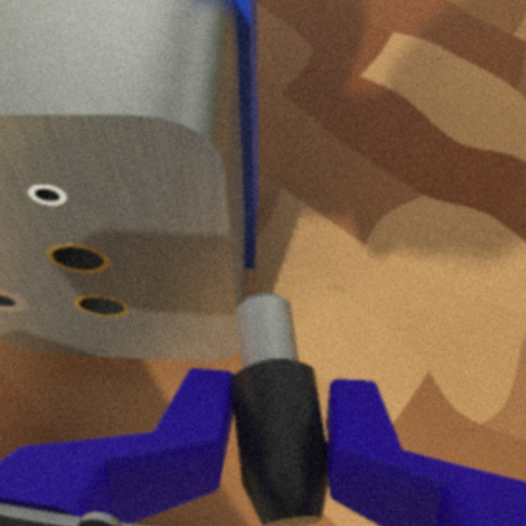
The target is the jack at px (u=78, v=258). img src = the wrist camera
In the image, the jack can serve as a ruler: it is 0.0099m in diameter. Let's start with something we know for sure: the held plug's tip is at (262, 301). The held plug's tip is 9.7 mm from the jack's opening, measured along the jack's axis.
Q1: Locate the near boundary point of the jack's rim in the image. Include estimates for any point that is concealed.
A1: (76, 247)
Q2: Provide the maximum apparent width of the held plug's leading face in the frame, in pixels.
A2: 38 px
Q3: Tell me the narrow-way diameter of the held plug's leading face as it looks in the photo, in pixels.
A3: 17 px
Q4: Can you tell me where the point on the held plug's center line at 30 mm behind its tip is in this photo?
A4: (285, 472)
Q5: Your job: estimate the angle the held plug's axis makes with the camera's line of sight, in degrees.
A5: 62.9°
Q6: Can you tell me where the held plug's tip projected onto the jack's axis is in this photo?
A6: (70, 306)
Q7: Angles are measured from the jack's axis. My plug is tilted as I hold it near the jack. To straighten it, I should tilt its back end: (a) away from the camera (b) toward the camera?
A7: a
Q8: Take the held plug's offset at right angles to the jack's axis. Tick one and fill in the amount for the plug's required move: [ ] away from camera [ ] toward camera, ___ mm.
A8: Away from camera, 11 mm
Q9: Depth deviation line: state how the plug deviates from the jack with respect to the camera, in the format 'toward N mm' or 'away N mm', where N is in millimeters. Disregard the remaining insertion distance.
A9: toward 11 mm
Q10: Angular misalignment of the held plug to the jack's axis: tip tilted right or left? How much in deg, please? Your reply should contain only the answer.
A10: left, 7.3°
